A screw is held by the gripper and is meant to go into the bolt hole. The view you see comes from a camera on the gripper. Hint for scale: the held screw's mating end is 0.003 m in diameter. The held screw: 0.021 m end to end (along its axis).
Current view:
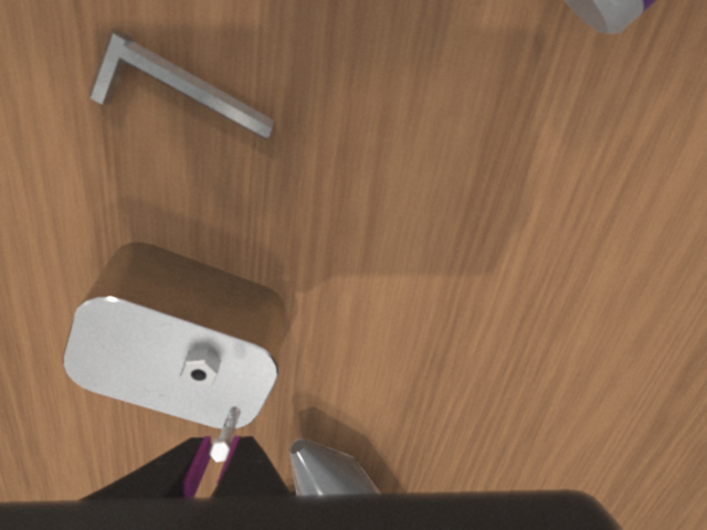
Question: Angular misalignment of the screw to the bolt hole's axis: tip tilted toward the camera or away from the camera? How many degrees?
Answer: 20.3° away
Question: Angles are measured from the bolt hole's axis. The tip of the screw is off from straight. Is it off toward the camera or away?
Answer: away
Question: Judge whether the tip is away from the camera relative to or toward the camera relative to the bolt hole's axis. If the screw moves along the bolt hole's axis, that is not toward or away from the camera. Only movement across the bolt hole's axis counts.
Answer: Away
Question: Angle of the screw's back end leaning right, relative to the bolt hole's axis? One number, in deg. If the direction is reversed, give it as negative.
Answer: -5.2
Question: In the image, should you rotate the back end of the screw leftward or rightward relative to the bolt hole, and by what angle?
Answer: Rightward, 5.2°
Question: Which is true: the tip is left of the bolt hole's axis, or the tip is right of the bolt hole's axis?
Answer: Right
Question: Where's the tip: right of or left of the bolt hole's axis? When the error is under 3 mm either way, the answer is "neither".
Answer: Right
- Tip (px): x=235, y=411
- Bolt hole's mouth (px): x=198, y=375
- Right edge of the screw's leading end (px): x=240, y=412
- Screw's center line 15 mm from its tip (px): x=224, y=439
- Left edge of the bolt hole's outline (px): x=190, y=373
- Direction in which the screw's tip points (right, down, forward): [-0.04, -0.19, 0.98]
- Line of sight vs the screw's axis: 26.3°
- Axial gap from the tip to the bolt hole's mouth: 8.8 mm
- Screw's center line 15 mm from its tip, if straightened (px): x=226, y=458
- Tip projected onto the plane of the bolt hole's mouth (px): x=239, y=387
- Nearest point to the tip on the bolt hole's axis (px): x=191, y=398
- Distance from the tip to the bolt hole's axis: 11.4 mm
